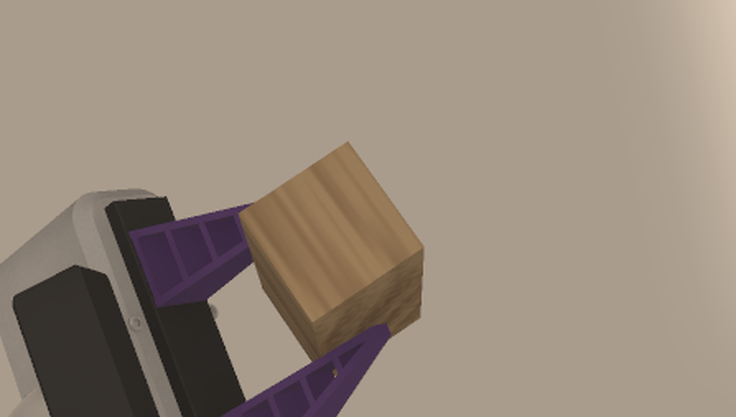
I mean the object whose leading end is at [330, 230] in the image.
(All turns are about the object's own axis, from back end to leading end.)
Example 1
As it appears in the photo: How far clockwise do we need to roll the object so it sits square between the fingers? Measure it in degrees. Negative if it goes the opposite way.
12
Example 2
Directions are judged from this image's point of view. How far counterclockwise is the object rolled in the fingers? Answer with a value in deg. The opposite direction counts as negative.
12
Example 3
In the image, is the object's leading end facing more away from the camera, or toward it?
Toward
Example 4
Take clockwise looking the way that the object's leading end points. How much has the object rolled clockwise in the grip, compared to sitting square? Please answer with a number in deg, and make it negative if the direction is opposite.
12
